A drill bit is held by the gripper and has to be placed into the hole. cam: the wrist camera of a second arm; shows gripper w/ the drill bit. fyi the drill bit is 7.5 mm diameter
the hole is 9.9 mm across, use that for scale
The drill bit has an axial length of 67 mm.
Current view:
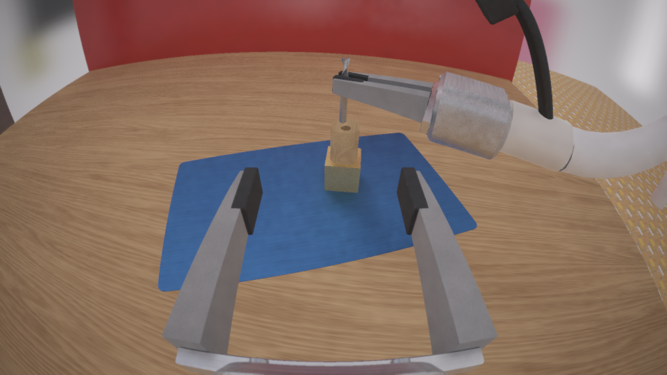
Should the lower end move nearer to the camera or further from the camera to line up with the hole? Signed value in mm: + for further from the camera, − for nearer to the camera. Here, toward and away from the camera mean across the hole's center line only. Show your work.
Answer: Lower end at (342, 121), hole at (345, 128)
Gap along the axis ≈ 7.5 mm
Pushed straight in, it lands at (342, 128)
Its miss has a component of 0.3 px nearer to the camera
Scale that way ≈ 0.47 px/mm
Offset = 0.3 / 0.47 = 0.6 mm
Answer: 0.6
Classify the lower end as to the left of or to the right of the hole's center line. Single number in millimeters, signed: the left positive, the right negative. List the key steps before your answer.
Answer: Lower end at (342, 121), hole at (345, 128)
Gap along the axis ≈ 7.5 mm
Pushed straight in, it lands at (342, 128)
Its miss has a component of 3.5 px to the left
Scale that way ≈ 0.98 px/mm
Offset = 3.5 / 0.98 = 3.6 mm
Answer: 3.6
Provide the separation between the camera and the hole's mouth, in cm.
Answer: 30.0 cm
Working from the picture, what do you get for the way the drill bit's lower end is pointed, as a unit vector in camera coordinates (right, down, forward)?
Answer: [-0.02, 0.75, 0.66]
